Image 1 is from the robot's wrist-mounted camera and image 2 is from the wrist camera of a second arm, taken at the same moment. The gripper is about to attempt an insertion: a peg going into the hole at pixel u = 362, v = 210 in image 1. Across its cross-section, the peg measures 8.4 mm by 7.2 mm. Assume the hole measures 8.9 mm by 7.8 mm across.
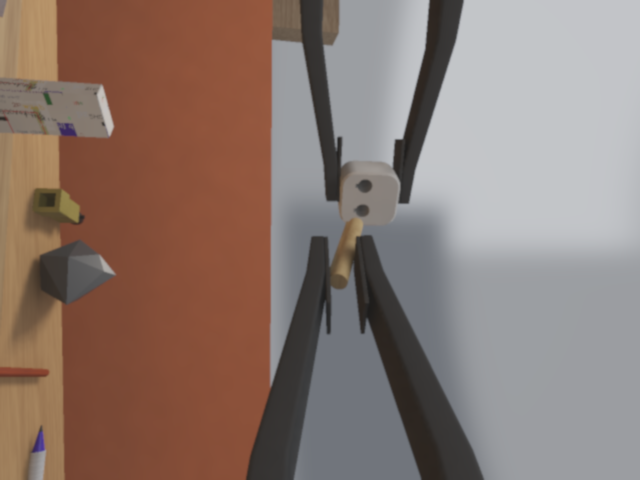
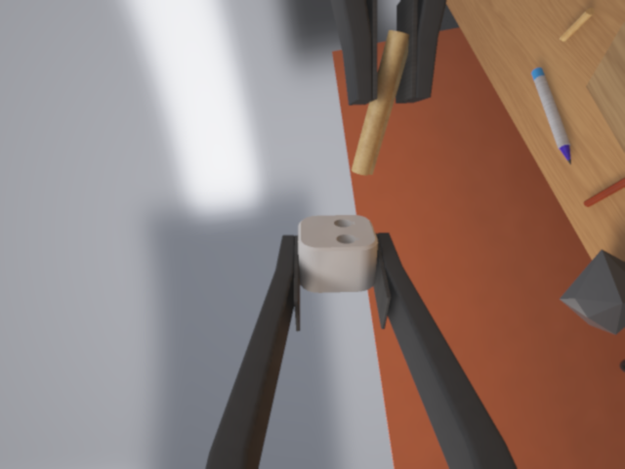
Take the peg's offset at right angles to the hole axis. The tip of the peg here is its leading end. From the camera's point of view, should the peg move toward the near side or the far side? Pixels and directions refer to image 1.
Toward the far side.

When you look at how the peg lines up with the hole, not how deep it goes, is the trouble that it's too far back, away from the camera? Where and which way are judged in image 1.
No

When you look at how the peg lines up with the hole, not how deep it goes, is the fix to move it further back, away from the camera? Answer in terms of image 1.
Yes

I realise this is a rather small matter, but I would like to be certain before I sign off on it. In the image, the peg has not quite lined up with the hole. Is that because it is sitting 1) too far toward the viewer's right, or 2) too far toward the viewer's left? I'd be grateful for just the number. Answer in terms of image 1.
2

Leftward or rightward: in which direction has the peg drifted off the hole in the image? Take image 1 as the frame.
Leftward

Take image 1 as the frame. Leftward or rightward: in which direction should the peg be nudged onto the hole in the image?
Rightward

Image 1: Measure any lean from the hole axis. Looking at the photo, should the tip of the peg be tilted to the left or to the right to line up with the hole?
To the left.
